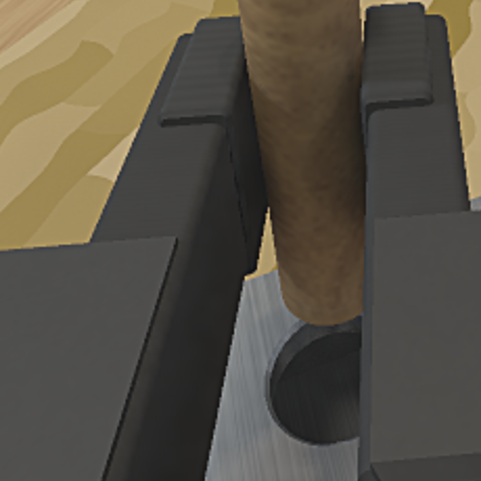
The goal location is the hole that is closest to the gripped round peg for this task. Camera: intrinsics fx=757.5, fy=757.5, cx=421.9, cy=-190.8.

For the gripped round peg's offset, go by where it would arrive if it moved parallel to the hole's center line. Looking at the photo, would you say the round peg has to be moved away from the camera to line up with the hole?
No
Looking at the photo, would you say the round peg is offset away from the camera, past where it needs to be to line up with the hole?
Yes
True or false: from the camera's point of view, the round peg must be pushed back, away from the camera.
False
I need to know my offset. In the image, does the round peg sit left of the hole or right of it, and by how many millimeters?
Right of it, 1.3 mm
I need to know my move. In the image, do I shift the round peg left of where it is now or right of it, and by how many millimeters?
Left of it, 1.3 mm
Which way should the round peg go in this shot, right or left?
It should go left.
